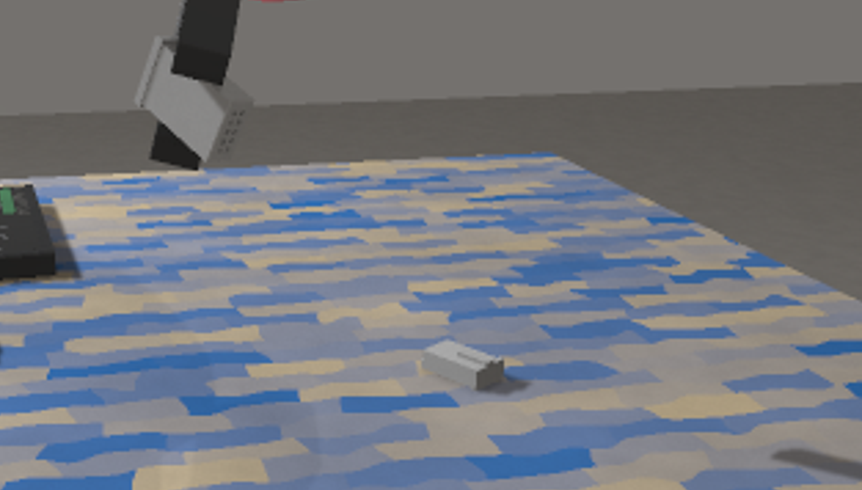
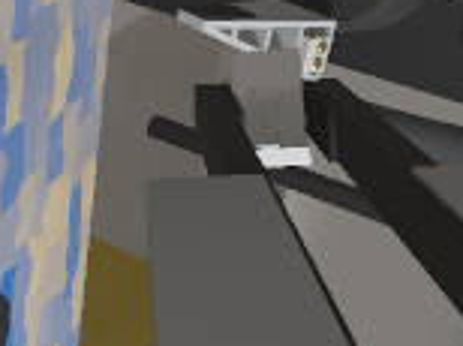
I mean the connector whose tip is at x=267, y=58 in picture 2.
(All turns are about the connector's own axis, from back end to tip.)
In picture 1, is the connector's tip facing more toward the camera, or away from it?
toward
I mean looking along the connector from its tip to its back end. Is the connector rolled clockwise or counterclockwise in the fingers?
clockwise
